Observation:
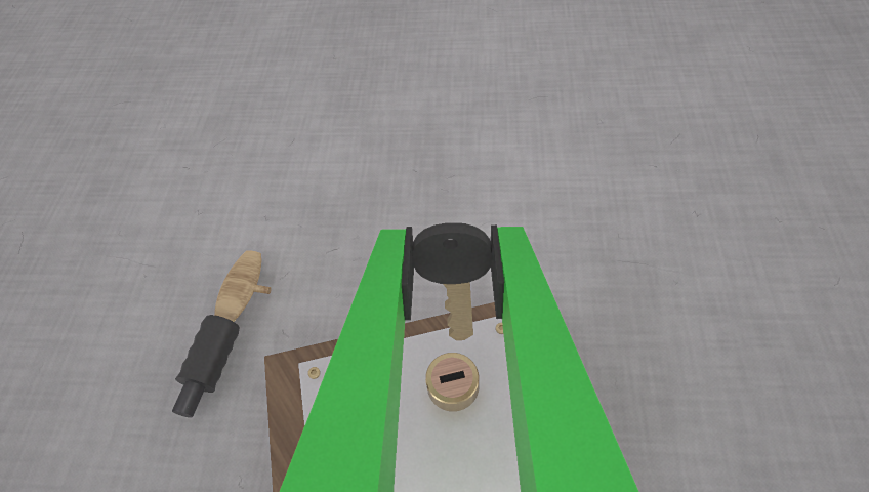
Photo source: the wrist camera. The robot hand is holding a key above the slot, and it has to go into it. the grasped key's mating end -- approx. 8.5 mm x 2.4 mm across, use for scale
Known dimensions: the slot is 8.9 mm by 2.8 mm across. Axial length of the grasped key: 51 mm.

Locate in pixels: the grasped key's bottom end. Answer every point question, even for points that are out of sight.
[460, 337]
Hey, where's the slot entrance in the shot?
[452, 377]
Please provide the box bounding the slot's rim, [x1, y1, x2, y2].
[438, 370, 465, 383]
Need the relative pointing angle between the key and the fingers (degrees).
78.5 degrees
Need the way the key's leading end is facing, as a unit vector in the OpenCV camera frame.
[0.09, 0.66, 0.75]
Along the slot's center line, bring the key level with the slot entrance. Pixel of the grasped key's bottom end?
[461, 362]
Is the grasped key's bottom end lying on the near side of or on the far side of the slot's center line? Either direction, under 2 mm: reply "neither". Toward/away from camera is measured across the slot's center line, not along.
Far side
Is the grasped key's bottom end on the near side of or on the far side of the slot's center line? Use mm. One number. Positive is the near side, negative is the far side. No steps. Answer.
-5.1
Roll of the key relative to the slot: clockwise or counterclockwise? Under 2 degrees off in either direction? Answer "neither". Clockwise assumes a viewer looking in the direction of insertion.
Clockwise
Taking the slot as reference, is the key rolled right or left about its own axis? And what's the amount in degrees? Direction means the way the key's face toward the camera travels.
Left, 12.9 degrees
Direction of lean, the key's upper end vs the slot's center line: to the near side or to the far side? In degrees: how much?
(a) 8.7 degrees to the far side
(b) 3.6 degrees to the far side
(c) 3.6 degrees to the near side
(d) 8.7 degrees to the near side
a
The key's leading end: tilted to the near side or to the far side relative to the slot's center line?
Near side
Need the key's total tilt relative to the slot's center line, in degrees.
8.7 degrees
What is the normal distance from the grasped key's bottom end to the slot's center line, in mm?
6.4 mm
